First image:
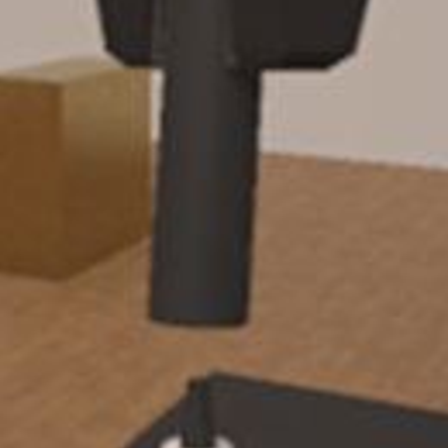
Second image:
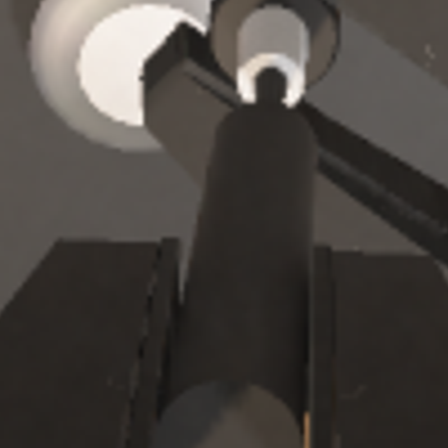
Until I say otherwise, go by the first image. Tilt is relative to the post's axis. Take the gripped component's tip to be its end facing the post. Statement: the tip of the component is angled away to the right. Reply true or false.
false
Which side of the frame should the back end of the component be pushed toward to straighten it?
Left
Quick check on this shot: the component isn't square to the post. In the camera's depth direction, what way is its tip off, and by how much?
Toward the camera, 4.2°
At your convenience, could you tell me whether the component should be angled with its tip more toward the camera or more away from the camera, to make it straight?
Away
